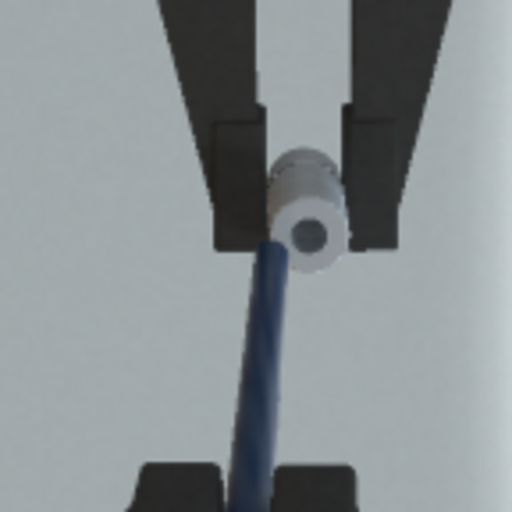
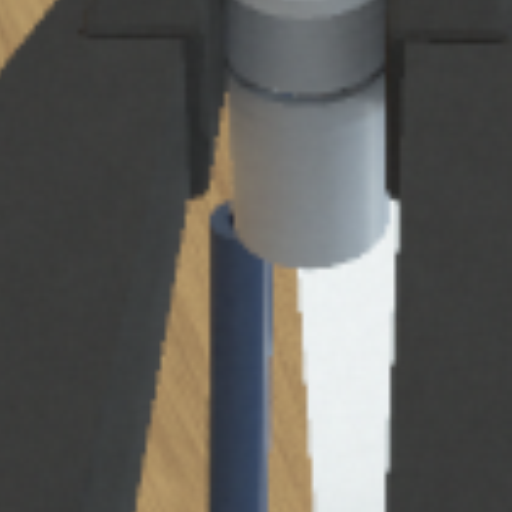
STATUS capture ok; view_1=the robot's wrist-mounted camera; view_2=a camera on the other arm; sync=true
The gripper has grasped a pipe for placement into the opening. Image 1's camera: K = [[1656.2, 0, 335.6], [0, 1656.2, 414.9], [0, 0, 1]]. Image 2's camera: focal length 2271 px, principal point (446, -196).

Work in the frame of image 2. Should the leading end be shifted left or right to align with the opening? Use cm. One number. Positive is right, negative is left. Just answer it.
0.63
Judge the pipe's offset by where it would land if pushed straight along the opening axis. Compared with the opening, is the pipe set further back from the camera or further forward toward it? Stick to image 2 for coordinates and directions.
Further back
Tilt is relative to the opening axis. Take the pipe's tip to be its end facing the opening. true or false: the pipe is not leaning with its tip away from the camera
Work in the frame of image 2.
false
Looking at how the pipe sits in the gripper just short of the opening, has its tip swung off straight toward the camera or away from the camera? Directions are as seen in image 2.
Its tip has swung 1.9° away from the camera.
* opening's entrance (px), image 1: (309, 236)
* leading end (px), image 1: (271, 256)
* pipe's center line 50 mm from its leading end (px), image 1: (261, 370)
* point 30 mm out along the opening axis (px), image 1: (315, 304)
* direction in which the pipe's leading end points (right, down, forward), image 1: [-0.01, -0.42, 0.91]
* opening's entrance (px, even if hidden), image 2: (312, 218)
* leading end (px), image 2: (242, 218)
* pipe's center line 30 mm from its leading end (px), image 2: (238, 457)
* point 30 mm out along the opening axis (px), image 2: (317, 452)
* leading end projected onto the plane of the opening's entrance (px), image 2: (241, 197)
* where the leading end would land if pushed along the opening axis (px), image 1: (271, 250)
